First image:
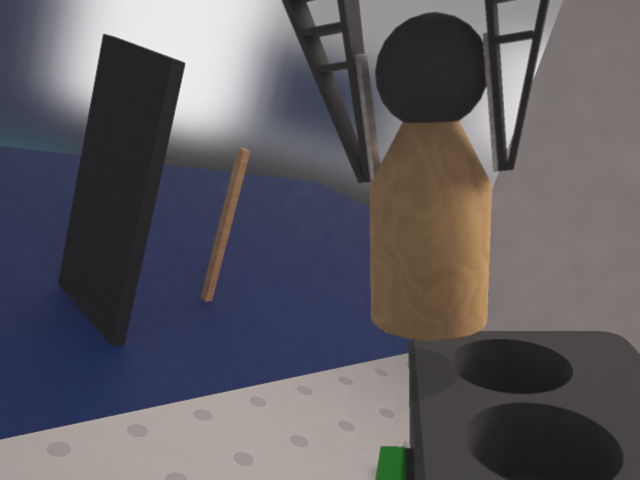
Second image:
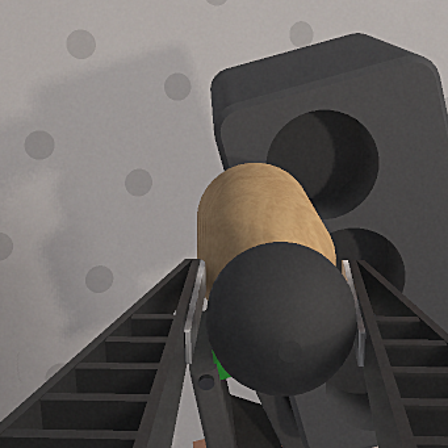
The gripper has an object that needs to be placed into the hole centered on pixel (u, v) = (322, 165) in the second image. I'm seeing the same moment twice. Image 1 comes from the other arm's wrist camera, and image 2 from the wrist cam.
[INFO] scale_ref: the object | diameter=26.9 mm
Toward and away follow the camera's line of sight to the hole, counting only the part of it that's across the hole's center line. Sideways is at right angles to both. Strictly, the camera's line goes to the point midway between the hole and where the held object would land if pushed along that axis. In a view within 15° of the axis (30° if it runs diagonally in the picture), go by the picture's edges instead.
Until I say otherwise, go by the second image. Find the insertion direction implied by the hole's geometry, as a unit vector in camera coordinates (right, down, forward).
[-0.04, -0.24, 0.97]
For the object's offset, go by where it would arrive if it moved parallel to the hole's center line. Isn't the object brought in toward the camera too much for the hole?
No
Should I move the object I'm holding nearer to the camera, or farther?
I should move it nearer.
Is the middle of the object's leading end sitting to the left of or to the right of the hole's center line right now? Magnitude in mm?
20 mm left
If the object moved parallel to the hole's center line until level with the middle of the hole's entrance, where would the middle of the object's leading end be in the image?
(250, 200)
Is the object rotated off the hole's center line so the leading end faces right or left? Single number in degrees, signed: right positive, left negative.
-1
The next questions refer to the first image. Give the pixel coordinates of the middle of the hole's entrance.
(509, 363)
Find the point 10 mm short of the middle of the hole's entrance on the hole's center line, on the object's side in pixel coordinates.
(511, 326)
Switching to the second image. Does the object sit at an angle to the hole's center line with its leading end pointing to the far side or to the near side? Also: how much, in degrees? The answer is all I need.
2° to the far side
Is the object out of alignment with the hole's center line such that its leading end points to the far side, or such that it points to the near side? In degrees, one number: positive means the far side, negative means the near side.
2
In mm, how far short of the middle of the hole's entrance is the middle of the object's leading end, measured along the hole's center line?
13 mm
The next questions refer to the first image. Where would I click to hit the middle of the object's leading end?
(428, 319)
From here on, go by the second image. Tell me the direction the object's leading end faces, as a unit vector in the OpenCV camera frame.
[-0.05, -0.20, 0.98]
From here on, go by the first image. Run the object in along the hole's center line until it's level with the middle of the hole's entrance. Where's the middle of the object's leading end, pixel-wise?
(428, 370)
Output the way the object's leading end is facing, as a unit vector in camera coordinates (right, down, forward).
[0.03, 0.97, 0.23]
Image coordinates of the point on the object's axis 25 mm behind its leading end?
(429, 215)
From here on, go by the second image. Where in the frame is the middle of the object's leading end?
(253, 218)
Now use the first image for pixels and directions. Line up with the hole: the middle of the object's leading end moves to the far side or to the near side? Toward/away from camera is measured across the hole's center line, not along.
far side
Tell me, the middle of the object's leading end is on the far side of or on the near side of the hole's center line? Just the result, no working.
near side
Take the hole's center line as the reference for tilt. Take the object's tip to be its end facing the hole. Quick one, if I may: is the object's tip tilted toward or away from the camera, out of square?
Toward
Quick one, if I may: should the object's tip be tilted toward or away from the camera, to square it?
Away
